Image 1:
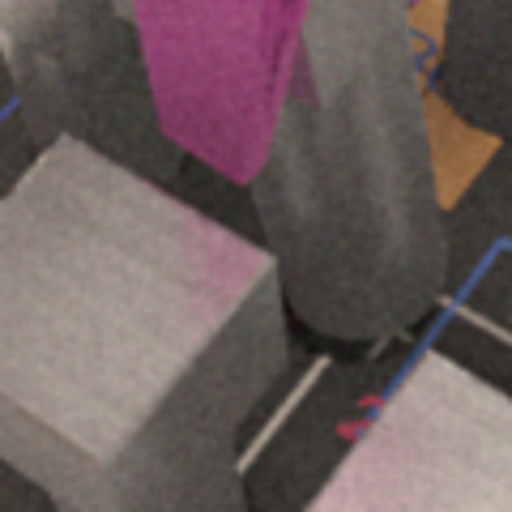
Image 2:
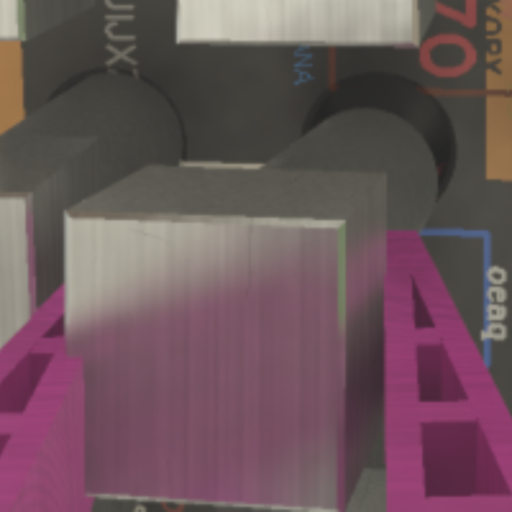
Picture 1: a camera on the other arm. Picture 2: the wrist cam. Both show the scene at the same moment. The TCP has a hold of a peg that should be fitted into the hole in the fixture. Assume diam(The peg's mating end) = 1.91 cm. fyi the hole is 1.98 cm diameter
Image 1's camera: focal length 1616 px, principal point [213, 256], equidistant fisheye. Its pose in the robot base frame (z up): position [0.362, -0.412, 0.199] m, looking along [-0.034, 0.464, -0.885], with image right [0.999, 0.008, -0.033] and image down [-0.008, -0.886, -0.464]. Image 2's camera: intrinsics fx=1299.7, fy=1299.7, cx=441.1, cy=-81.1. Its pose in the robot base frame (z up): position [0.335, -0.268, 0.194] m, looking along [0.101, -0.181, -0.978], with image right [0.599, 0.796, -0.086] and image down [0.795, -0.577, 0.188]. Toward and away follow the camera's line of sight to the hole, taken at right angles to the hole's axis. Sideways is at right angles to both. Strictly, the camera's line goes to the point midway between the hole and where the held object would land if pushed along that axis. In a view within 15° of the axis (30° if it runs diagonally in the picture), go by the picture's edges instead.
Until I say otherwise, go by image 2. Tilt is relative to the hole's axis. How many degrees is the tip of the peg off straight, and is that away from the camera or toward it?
5°, away from the camera
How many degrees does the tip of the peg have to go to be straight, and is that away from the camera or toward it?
5°, toward the camera
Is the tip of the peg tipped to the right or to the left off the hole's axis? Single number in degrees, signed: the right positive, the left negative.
+5
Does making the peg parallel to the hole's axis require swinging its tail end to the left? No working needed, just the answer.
No
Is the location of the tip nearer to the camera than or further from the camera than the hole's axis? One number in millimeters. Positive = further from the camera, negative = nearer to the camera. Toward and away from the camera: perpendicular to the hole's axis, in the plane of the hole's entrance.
+2
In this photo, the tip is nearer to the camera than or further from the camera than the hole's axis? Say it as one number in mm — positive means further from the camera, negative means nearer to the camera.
+2
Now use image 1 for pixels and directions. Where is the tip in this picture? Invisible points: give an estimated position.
[364, 266]
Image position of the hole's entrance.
[353, 283]
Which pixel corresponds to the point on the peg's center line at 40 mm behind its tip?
[310, 47]
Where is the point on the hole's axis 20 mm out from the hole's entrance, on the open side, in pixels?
[350, 193]
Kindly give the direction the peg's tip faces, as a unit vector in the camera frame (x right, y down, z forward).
[0.21, 0.52, 0.83]
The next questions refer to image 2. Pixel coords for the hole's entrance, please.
[378, 149]
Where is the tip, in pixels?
[365, 180]
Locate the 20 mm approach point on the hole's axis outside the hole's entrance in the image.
[355, 196]
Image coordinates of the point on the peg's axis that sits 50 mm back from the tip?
[266, 289]
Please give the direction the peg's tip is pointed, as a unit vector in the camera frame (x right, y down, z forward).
[0.13, 0.00, 0.99]
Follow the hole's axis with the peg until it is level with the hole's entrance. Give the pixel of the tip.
[373, 164]
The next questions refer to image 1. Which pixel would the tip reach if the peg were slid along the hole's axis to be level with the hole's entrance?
[365, 296]
